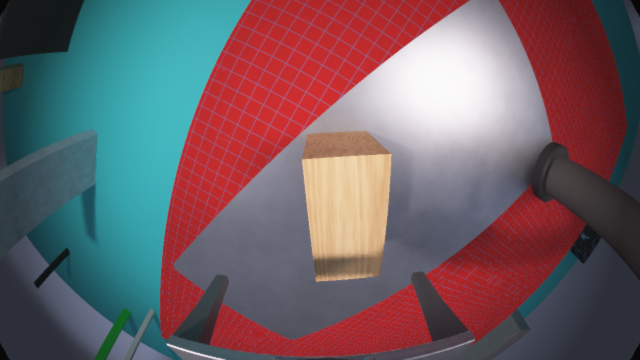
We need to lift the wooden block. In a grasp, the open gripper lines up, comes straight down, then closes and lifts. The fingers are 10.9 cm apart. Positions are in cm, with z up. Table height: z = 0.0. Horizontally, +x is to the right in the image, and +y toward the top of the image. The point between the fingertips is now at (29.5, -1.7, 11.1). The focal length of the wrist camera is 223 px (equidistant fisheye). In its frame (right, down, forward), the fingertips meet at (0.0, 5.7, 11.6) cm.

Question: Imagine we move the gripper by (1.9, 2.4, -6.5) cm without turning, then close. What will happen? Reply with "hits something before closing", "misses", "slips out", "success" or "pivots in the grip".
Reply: success

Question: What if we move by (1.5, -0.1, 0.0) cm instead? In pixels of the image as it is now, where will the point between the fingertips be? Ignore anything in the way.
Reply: (346, 283)
